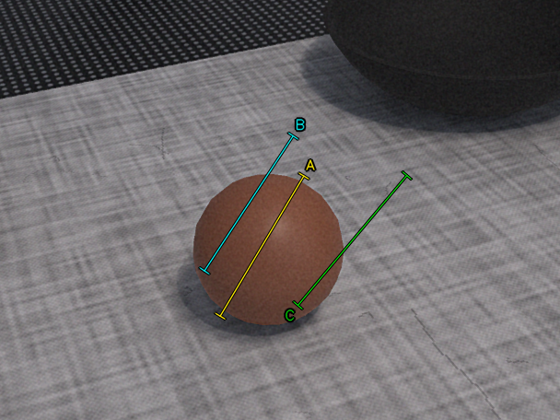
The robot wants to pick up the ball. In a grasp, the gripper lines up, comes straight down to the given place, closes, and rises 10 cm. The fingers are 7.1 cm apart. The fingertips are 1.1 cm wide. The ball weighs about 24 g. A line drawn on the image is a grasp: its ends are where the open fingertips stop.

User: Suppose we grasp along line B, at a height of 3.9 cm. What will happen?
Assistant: It slips out of the fingers as they lift.
